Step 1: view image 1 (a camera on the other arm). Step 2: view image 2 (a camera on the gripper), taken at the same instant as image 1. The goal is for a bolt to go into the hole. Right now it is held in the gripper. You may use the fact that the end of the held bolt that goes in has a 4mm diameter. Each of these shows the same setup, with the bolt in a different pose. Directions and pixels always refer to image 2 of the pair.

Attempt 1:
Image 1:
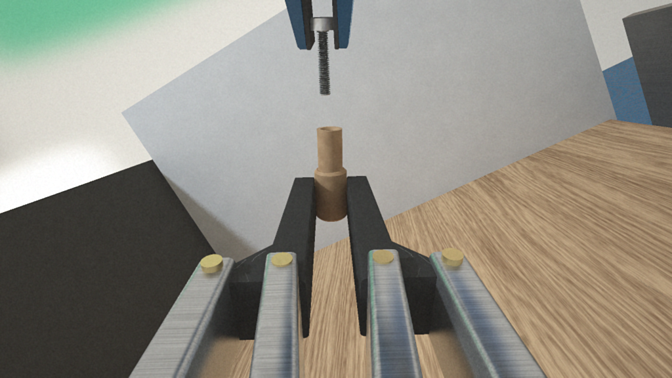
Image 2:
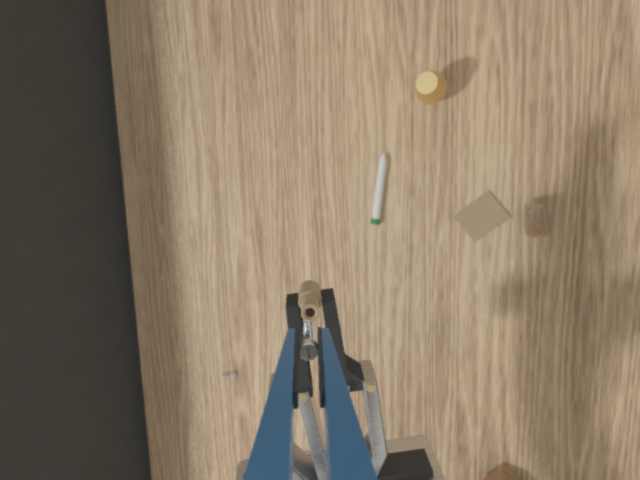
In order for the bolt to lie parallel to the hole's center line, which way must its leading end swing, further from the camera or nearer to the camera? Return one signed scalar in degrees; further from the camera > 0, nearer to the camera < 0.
4
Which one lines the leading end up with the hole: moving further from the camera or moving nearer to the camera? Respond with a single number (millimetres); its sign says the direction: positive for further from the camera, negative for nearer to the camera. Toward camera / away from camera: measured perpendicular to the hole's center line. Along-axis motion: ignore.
-0.2
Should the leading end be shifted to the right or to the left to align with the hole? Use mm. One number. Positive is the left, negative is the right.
-1.2

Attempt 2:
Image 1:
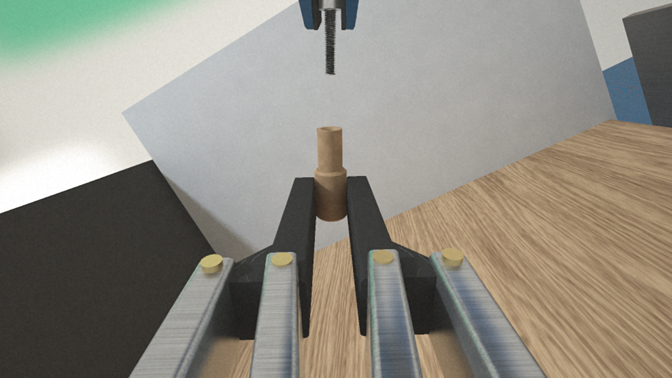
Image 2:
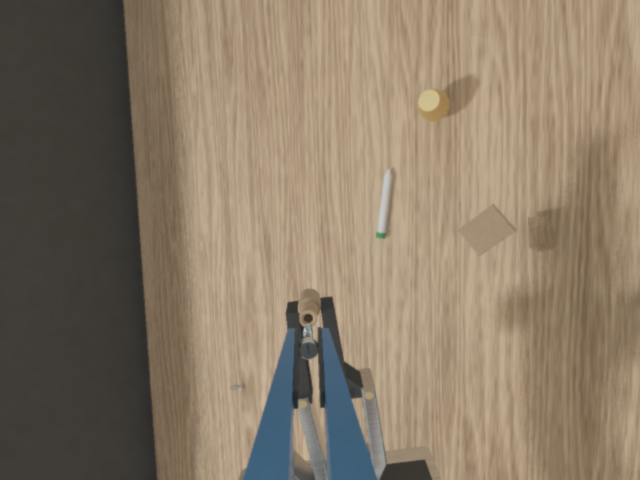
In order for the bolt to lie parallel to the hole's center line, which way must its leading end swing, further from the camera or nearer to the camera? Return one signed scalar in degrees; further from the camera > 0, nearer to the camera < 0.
-1
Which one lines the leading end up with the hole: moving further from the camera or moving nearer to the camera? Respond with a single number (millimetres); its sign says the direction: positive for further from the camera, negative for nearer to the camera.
2.5
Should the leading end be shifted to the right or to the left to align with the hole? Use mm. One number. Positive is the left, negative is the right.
0.2
